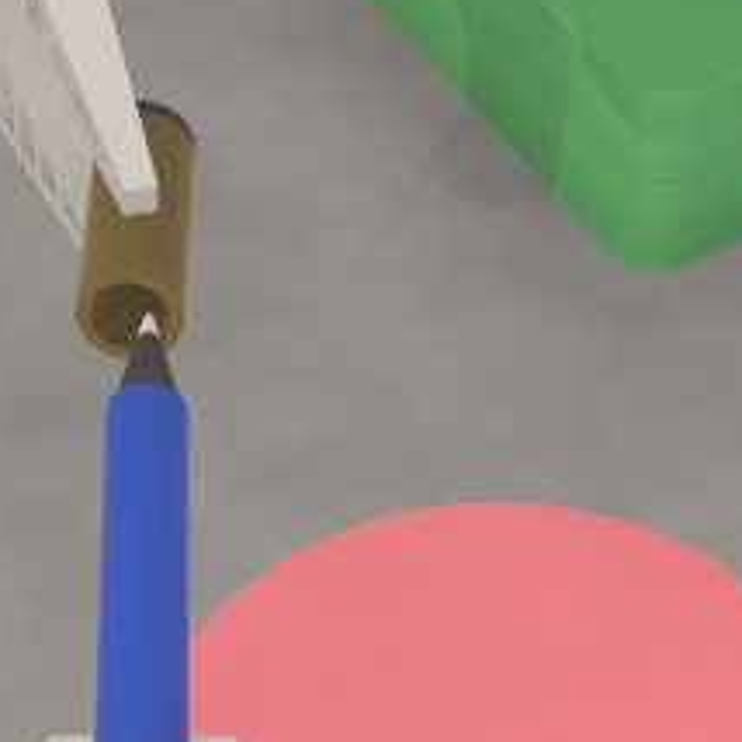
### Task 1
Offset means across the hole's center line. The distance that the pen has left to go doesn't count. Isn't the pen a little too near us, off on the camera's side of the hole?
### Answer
Yes

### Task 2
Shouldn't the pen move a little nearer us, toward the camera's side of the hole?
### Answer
No

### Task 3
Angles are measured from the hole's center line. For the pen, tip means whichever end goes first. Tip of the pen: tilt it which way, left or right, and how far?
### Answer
3° to the right

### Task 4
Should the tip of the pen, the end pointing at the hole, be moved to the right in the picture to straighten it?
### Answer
Yes

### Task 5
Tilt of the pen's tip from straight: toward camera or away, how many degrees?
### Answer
Toward, 2°

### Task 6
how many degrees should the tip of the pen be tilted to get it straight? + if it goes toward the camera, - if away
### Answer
-2°

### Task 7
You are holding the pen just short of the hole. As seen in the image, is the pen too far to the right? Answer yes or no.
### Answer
Yes

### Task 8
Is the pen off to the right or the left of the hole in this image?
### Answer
The right
